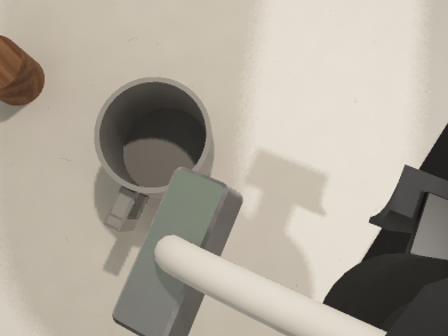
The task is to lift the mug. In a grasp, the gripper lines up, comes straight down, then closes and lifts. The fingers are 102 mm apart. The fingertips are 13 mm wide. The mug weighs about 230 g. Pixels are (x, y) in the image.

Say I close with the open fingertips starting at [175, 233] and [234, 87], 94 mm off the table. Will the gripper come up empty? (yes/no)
yes
